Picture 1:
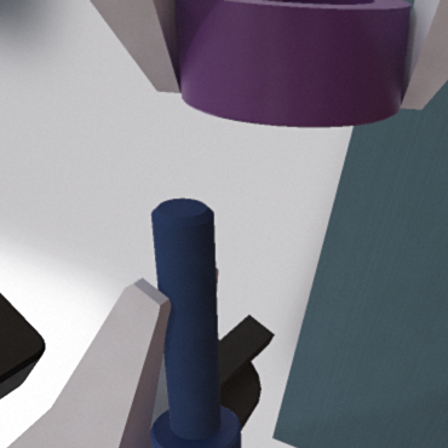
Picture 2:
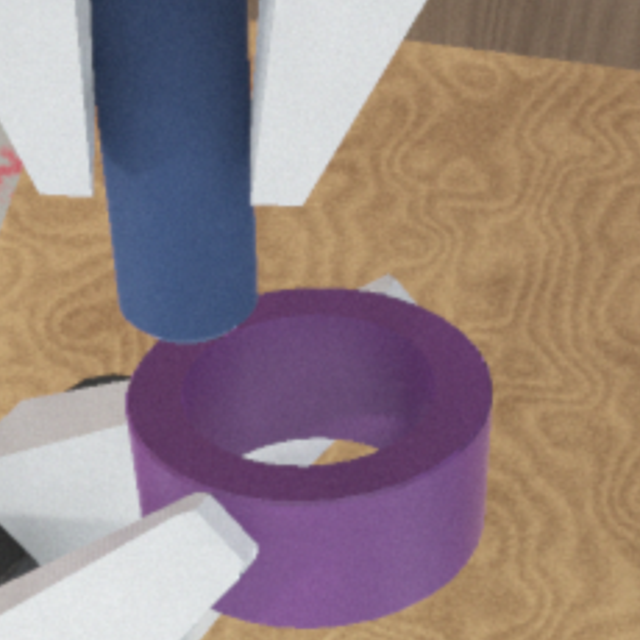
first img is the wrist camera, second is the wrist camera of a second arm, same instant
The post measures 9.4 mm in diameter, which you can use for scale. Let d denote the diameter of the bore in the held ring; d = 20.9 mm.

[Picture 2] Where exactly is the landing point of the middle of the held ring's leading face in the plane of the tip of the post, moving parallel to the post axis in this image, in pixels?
[306, 199]

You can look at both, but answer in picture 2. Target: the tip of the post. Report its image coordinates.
[189, 311]

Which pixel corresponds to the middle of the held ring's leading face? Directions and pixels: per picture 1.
[292, 100]

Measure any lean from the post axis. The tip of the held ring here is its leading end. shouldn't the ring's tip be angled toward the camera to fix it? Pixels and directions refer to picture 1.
no

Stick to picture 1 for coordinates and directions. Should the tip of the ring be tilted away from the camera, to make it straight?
Yes

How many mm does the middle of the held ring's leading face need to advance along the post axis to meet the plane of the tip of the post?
16.4 mm

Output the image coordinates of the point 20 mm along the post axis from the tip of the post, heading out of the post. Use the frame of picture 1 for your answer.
[173, 65]

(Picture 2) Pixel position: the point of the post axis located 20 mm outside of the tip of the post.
[206, 534]

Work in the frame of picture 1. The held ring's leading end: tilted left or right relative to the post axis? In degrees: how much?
1° right

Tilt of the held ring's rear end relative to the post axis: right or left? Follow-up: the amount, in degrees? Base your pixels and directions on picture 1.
1° left

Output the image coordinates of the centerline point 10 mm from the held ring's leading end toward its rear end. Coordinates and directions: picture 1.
[293, 20]

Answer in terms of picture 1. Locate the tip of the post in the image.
[182, 207]

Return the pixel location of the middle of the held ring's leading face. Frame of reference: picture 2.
[307, 386]

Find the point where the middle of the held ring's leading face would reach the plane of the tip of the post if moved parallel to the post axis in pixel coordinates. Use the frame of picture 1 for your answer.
[288, 212]

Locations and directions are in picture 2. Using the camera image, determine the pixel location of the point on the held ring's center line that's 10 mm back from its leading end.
[312, 484]

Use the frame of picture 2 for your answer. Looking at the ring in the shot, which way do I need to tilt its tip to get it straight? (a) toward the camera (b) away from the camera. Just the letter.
a

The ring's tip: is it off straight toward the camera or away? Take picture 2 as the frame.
Away, by 2°.

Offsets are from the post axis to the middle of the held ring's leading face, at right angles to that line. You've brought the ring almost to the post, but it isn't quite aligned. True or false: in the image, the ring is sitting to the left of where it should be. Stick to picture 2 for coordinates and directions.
False
